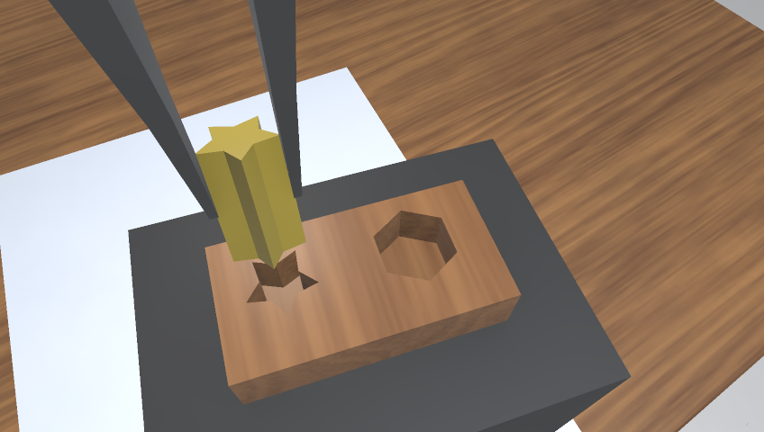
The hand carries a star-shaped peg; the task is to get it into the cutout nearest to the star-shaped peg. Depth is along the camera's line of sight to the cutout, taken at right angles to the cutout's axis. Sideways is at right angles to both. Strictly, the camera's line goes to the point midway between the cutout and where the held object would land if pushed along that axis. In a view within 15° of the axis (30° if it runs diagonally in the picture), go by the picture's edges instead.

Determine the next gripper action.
Swing the star-shaped peg's rear end 18° toward the camera, pivoting on its leading end. Move the star-shaped peg 6 mm toward the camera. Then guide it straight in.
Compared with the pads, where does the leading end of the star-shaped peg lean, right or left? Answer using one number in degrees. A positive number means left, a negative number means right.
0
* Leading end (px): (268, 244)
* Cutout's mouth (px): (280, 282)
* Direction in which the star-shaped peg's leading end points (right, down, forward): [0.09, 0.77, 0.64]
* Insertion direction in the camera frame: [-0.01, 0.55, 0.84]
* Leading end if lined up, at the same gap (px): (271, 256)
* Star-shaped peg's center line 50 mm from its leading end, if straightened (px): (244, 171)
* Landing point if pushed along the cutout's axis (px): (277, 270)
